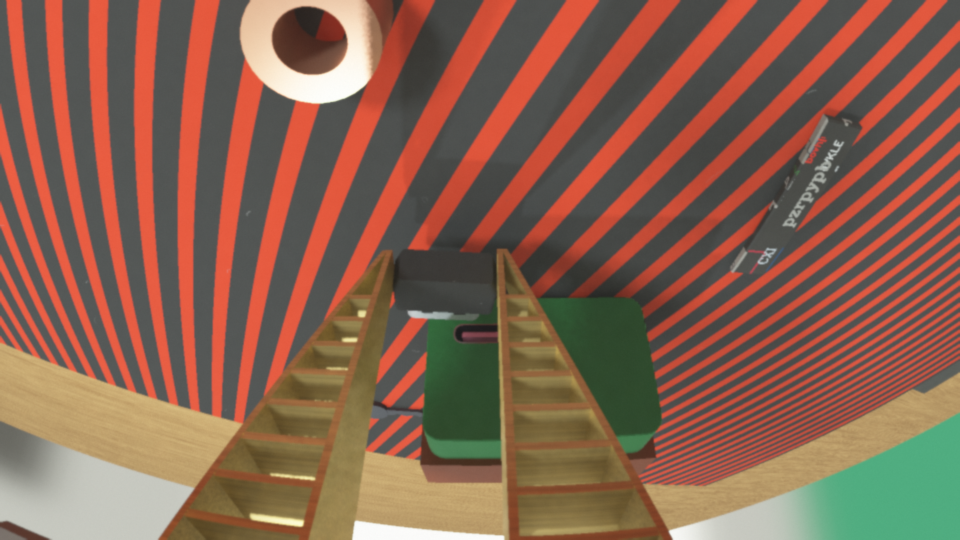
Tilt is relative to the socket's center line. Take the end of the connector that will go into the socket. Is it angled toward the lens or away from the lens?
Away from the lens
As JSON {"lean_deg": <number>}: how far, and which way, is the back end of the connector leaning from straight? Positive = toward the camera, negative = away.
{"lean_deg": 9}
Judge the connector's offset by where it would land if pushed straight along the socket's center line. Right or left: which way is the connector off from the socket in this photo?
It's off to the left.
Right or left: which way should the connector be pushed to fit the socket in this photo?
It should be pushed to the right.
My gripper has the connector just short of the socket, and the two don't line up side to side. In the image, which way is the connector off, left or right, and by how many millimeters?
Left, 15.3 mm
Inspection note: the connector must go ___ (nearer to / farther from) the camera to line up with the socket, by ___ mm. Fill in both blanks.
Nearer to, 1.3 mm
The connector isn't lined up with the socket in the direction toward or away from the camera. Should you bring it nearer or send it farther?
Nearer
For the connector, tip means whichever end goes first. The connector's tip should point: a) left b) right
b
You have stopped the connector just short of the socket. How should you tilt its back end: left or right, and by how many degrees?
Left, 5°
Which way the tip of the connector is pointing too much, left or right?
It points too much to the left.
